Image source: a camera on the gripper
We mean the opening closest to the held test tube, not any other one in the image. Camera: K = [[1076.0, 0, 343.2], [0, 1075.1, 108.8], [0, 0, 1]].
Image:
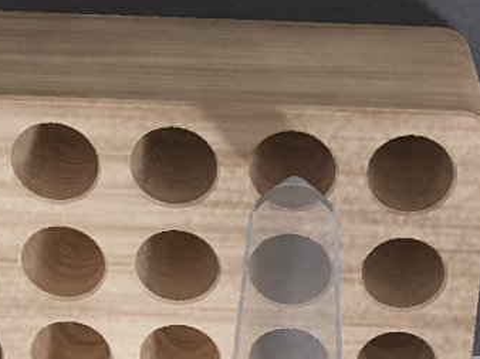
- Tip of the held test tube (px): [294, 185]
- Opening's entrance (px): [292, 171]
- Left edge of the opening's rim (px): [248, 167]
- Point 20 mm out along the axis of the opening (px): [287, 217]
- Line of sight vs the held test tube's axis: 29°
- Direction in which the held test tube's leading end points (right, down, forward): [-0.02, -0.42, 0.91]
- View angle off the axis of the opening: 28°
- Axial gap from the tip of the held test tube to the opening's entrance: 7.4 mm
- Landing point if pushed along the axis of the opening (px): [296, 169]
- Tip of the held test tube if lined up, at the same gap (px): [290, 187]

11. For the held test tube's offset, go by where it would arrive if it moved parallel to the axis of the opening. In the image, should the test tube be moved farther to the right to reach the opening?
No

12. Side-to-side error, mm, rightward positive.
0.9 mm

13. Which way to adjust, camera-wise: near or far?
Far.

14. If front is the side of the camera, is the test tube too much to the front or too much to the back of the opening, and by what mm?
Too much to the front, 0.7 mm.

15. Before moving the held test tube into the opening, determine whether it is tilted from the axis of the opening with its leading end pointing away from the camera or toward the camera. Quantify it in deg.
0°

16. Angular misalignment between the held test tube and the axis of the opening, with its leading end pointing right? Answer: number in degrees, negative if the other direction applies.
-1
